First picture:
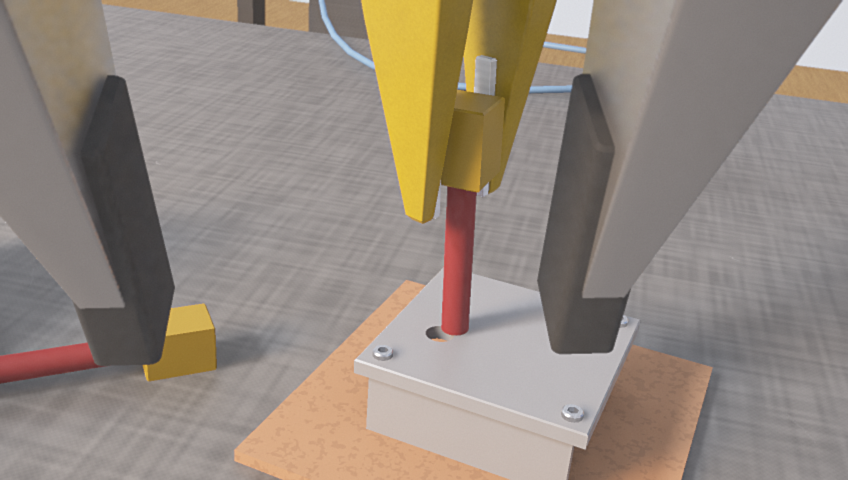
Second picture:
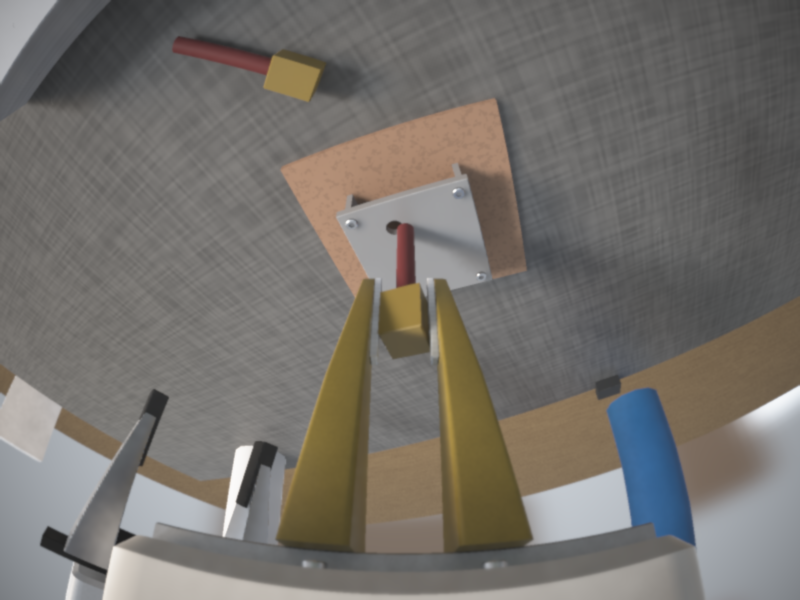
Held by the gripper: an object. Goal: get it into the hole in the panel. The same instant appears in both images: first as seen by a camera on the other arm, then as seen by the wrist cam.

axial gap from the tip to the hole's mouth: 0.3 mm
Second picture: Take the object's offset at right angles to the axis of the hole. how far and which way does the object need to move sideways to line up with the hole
5.0 mm left
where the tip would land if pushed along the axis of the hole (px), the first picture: (454, 329)
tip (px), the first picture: (454, 328)
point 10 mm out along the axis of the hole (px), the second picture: (394, 241)
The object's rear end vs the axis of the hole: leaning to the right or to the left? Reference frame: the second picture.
left
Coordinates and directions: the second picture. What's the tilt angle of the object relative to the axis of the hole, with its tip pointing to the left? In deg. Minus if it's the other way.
-2
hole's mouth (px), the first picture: (439, 333)
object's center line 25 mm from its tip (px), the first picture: (459, 248)
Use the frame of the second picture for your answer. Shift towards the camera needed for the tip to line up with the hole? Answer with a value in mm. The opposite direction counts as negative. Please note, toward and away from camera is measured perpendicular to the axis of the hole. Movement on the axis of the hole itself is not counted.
1.3
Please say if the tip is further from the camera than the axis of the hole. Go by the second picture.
yes
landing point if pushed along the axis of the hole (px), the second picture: (405, 229)
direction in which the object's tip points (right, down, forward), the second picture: [0.00, -0.70, 0.71]
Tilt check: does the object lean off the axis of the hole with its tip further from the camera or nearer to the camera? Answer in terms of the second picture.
further
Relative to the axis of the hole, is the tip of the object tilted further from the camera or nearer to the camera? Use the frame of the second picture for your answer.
further
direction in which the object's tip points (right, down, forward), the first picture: [-0.03, 0.89, 0.46]
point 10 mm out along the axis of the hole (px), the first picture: (442, 302)
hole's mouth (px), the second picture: (394, 227)
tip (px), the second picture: (405, 230)
